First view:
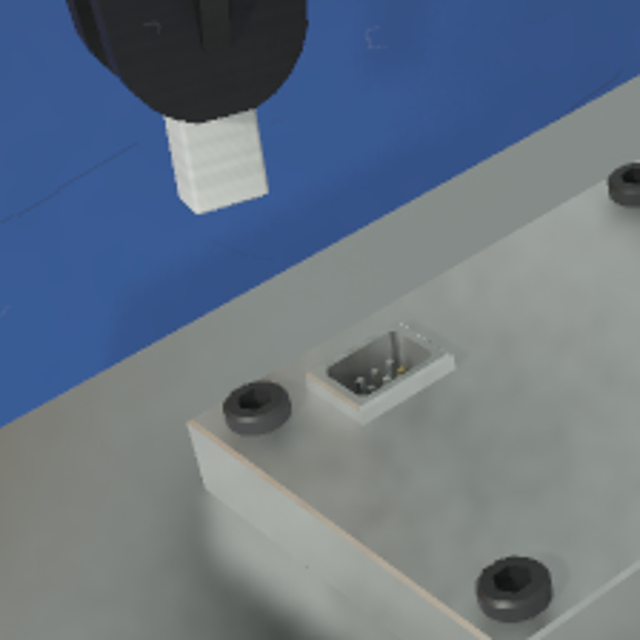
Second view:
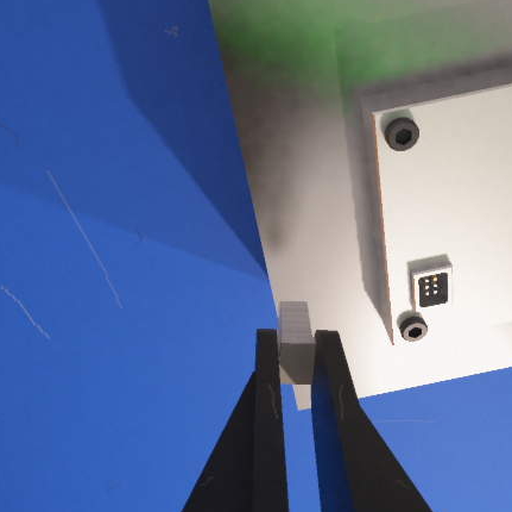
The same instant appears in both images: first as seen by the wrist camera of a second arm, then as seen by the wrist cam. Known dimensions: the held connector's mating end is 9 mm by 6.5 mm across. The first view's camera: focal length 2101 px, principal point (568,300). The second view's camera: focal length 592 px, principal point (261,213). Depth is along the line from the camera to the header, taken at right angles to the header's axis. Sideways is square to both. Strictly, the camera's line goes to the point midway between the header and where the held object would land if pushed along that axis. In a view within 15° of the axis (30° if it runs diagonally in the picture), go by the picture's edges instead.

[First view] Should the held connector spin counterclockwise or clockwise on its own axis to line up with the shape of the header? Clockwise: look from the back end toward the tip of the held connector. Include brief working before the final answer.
Across its tip, its midline runs from (187,206) to (260,185)
Matched to the header, that would run from (191,209) to (256,183)
So it's rolled about 13° clockwise
Answer: counterclockwise

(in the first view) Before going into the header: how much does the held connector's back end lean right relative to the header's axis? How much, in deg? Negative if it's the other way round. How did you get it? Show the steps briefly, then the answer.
Tip at (224,195)
10 mm back along its center line: (210,115)
If it were straight, that would be at (205,120)
The difference has a component of 5.5 px right
At about 8.99 px/mm, that's 5.5 / 8.99 = 0.6 mm
Its back end leans asin(0.6 / 10) = 3° that way, so its tip points left
Answer: +3

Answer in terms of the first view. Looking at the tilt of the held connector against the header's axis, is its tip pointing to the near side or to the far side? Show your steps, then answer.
If it were straight, the held connector would be seen about 60° from end-on
It's seen about 67° from end-on
Its back end leans 67 - 60 = 7° to the far side, so its tip points to the near side
Answer: near side

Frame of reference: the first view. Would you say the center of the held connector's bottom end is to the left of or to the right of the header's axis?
left

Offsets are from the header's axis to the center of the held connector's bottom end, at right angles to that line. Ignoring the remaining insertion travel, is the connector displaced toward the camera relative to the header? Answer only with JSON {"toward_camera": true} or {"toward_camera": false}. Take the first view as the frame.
{"toward_camera": false}

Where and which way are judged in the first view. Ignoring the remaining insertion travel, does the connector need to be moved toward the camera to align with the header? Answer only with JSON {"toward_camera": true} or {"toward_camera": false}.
{"toward_camera": true}
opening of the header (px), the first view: (378,362)
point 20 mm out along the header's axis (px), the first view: (344,201)
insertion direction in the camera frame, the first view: [0.12, 0.81, 0.57]
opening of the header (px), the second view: (433,290)
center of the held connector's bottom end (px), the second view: (292,317)
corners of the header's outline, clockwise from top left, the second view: (418,277), (447,271), (448,302), (419,308)
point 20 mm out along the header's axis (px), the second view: (466,349)
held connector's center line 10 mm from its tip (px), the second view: (295,344)
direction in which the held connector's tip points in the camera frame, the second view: [-0.01, -0.43, 0.90]
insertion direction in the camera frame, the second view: [-0.10, -0.51, 0.86]
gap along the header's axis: 4.6 mm
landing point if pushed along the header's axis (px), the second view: (289,304)
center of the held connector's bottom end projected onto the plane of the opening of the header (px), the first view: (232,229)

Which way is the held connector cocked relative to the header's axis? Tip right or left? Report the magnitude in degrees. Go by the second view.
right, 3°

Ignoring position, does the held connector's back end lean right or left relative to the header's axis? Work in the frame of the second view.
left
